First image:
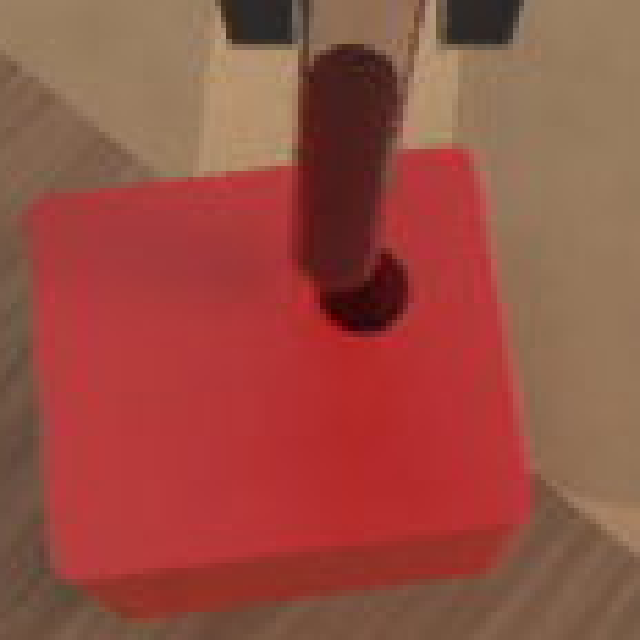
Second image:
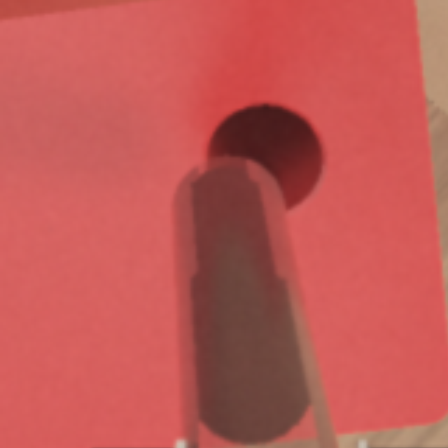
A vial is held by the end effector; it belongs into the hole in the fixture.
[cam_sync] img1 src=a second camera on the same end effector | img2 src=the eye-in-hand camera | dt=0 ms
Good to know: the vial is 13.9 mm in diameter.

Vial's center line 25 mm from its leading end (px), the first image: (341, 187)
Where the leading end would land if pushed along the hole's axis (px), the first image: (334, 286)
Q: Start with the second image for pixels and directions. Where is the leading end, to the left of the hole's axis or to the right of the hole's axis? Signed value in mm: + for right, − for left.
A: -4
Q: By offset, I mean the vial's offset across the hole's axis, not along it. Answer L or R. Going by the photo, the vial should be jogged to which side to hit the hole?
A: R
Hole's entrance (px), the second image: (264, 162)
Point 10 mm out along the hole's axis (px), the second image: (264, 189)
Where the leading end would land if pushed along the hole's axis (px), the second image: (230, 160)
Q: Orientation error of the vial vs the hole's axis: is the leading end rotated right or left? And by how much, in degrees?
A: 3° left
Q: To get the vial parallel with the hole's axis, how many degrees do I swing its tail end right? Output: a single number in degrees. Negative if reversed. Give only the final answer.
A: -3
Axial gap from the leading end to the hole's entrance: 17 mm
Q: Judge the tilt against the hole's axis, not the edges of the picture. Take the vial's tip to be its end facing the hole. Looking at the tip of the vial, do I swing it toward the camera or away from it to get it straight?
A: Toward
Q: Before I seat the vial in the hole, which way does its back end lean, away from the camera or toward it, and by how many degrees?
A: Toward the camera, by 4 degrees.
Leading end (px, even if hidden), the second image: (227, 208)
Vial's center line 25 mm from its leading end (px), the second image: (236, 278)
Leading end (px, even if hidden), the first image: (333, 253)
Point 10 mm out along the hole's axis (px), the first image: (361, 269)
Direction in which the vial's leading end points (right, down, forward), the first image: [-0.06, 0.34, 0.94]
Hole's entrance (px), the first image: (361, 287)
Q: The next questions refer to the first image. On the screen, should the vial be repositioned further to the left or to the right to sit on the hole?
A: It should be repositioned further to the right.
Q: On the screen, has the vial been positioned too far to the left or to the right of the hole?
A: It has been positioned too far to the left.
